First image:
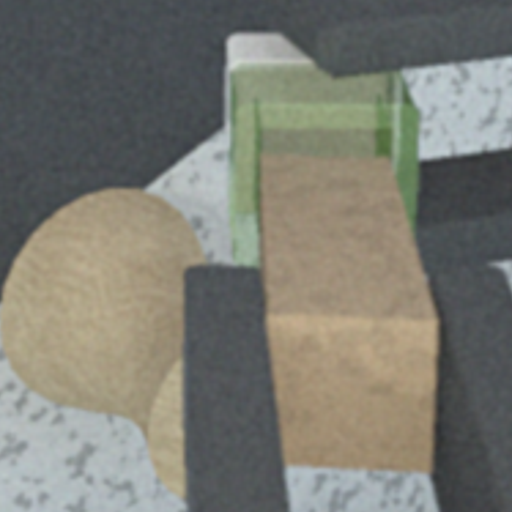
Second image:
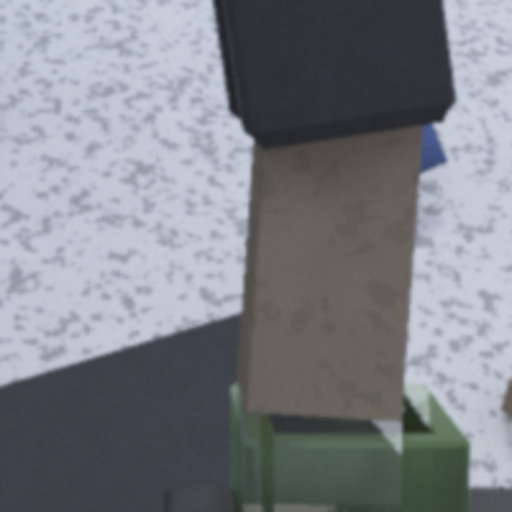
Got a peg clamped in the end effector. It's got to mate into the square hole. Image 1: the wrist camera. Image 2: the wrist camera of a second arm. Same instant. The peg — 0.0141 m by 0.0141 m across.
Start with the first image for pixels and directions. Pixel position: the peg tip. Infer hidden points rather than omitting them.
(323, 215)
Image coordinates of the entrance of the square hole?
(325, 190)
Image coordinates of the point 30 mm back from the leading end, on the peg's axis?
(343, 350)
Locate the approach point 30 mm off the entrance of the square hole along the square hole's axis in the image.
(361, 339)
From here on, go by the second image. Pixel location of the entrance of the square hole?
(342, 409)
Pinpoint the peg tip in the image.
(314, 398)
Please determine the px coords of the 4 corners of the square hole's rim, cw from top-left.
(261, 388), (402, 388), (433, 432), (274, 432)
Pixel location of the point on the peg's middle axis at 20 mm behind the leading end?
(329, 192)
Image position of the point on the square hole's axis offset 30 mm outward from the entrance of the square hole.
(346, 98)
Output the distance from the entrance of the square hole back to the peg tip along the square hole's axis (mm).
1.0 mm
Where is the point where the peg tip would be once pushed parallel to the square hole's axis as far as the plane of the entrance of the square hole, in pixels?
(314, 408)
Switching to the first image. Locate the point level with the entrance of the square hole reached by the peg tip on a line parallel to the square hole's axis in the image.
(322, 211)
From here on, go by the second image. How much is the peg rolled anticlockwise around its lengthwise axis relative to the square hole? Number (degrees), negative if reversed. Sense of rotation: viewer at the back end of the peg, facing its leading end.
0
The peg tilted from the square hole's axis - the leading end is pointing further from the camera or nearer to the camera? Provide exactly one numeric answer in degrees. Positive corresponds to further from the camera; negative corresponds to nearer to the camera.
-3
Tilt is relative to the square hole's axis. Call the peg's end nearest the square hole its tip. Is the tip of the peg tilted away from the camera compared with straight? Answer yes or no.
no
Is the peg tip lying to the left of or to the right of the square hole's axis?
left
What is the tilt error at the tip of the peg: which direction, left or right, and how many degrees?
Left, 3°
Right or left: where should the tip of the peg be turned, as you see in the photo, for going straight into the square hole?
right
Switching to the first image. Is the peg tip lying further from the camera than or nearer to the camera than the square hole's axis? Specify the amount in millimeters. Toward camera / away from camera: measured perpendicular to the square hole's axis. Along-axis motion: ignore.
further, 2.5 mm
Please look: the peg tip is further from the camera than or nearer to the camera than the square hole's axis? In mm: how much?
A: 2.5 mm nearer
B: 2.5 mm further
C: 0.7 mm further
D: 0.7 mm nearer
B
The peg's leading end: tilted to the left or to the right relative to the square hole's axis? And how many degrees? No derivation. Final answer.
right, 2 degrees
